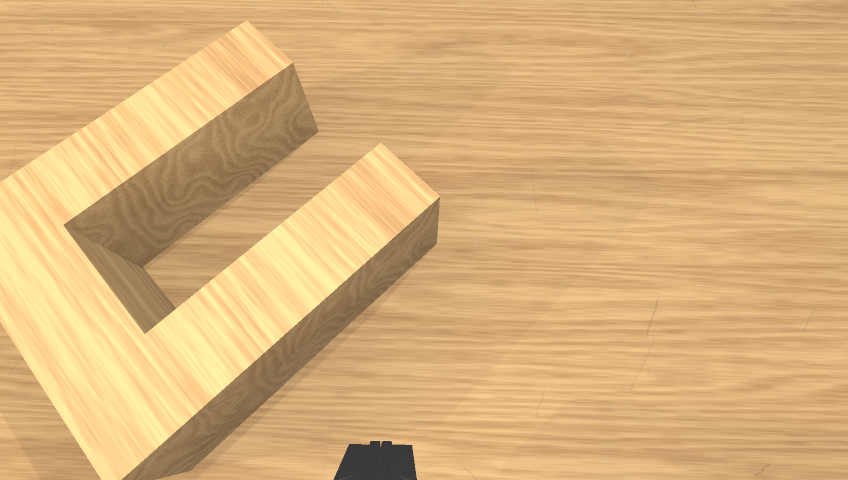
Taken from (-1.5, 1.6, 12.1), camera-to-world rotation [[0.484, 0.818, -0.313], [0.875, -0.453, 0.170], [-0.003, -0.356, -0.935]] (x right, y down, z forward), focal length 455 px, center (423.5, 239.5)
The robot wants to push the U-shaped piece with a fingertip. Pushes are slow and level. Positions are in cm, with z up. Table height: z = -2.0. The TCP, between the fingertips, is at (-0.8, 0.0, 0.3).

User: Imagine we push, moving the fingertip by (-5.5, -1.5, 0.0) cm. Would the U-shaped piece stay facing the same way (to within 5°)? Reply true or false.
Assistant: true
